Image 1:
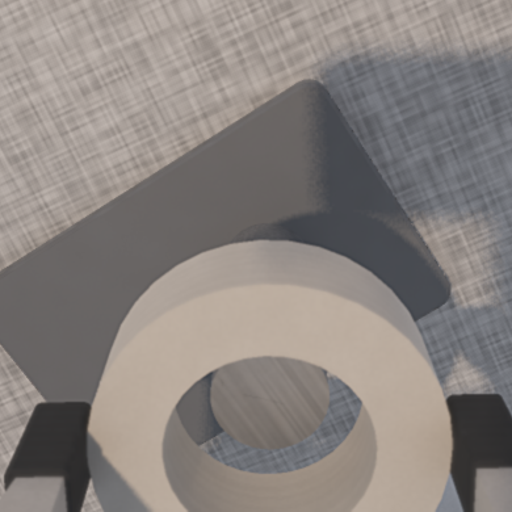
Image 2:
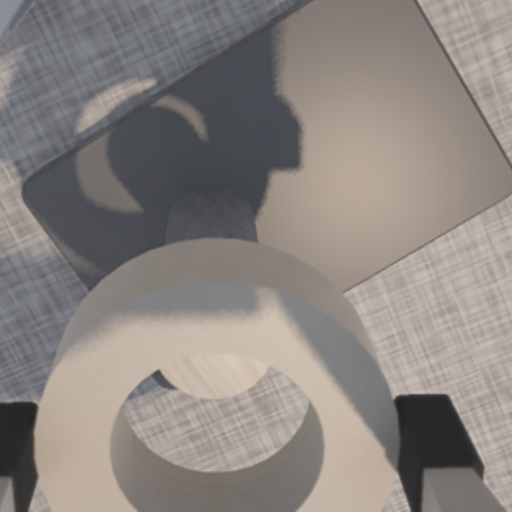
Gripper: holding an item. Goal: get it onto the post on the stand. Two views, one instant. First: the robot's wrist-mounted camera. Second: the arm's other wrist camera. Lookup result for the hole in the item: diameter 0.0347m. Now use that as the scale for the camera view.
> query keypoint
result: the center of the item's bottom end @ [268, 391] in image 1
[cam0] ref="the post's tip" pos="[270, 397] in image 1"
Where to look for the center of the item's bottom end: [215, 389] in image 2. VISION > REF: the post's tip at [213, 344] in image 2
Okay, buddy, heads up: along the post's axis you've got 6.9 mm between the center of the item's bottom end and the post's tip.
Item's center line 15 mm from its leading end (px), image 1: [269, 438]
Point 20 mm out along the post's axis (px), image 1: [271, 460]
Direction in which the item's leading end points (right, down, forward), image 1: [0.00, -0.27, 0.96]
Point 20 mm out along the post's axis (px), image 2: [214, 401]
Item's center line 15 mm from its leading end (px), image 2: [216, 436]
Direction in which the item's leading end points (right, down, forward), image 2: [-0.01, -0.27, 0.96]
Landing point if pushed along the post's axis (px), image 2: [215, 370]
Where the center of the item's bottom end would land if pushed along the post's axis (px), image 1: [268, 372]

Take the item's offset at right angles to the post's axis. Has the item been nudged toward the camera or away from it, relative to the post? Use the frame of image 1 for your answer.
Toward it

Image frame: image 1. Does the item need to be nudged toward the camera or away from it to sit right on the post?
Away from it

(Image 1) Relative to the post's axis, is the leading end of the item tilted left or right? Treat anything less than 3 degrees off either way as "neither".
neither

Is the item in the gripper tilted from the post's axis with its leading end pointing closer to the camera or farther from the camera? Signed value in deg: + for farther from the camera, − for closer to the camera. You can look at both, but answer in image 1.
0

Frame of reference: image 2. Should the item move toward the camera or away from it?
toward
